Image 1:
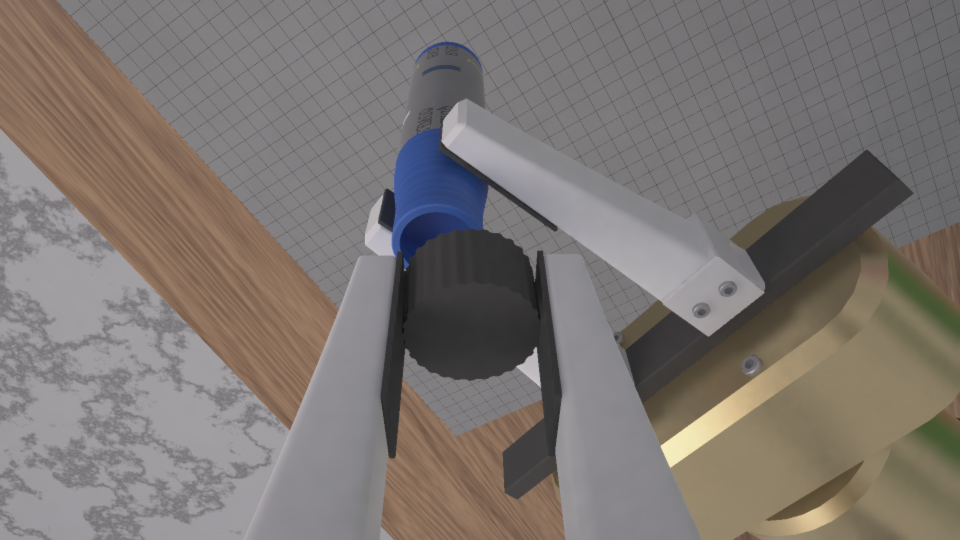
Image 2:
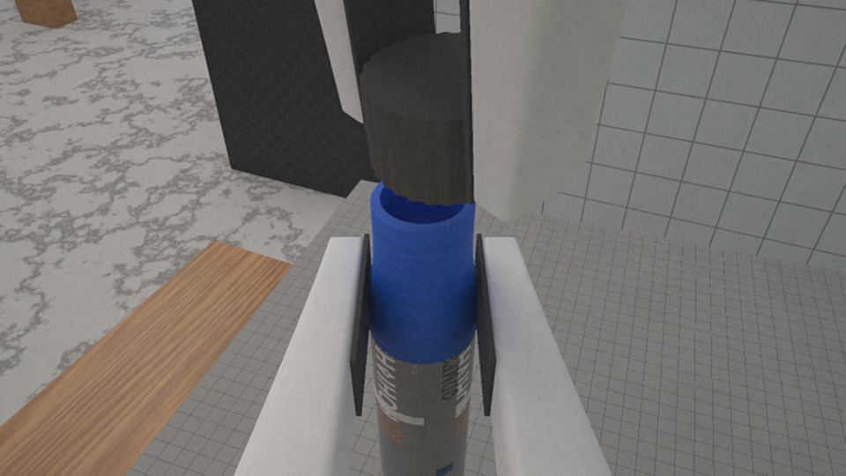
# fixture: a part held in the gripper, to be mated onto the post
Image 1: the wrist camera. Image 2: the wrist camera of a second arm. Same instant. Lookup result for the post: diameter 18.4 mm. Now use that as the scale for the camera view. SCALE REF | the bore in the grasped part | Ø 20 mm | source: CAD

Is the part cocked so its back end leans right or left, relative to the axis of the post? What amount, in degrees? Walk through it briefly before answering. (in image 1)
Leading end at [468, 279]
10 mm back along its center line: [471, 317]
If it were straight, that would be at [469, 313]
The difference has a component of 2.5 px right
At about 5.75 px/mm, that's 2.5 / 5.75 = 0.4 mm
Its back end leans asin(0.4 / 10) = 2° that way, so its leading end points left
Final answer: right, 2 degrees

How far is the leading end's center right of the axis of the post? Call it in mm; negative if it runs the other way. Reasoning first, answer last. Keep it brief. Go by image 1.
Leading end at [468, 279], post at [437, 244]
Gap along the axis ≈ 11.8 mm
Pushed straight on, it lands at [468, 245]
Its miss has a component of 31.2 px right
Scale that way ≈ 5.03 px/mm
Offset = 31.2 / 5.03 = 6.2 mm
Final answer: 6.2

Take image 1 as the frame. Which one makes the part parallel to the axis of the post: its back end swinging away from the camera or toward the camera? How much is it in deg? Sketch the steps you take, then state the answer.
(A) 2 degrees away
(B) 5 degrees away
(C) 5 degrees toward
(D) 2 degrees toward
If it were straight, the part would be seen about 36° from end-on
It's seen about 41° from end-on
Its back end leans 41 - 36 = 5° away from the camera, so its leading end points toward the camera
Final answer: C
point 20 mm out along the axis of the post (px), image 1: [433, 307]
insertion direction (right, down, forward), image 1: [-0.02, -0.57, 0.82]
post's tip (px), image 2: [422, 196]
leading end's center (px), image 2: [447, 154]
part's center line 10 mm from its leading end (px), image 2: [445, 98]
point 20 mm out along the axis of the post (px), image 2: [422, 90]
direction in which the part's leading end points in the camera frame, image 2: [0.05, 0.71, 0.71]
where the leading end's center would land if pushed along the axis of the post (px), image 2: [445, 214]

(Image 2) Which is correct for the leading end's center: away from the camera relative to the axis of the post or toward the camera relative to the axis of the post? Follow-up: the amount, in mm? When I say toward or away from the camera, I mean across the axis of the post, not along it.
toward, 4.8 mm
